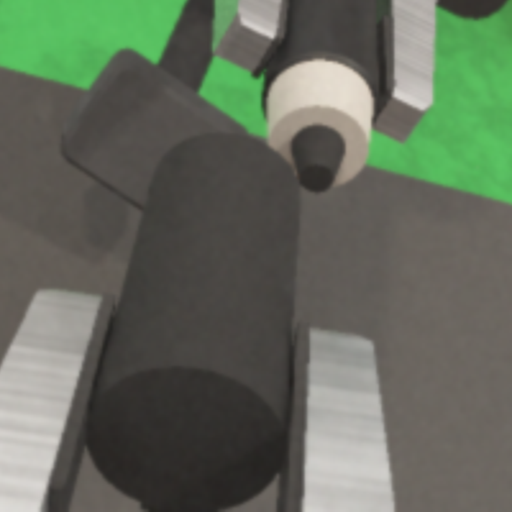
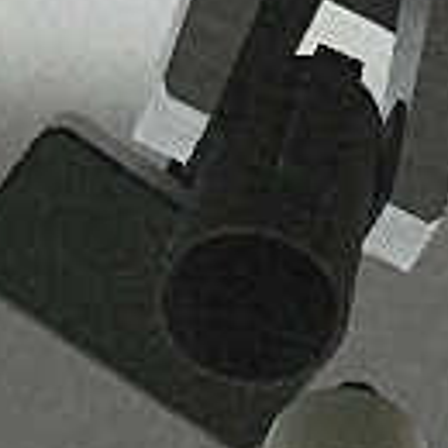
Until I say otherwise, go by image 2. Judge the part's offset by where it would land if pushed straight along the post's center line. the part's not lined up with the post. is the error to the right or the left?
to the left

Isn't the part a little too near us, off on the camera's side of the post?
Yes

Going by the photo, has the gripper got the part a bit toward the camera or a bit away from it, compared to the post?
A bit toward the camera, 1.5 mm.
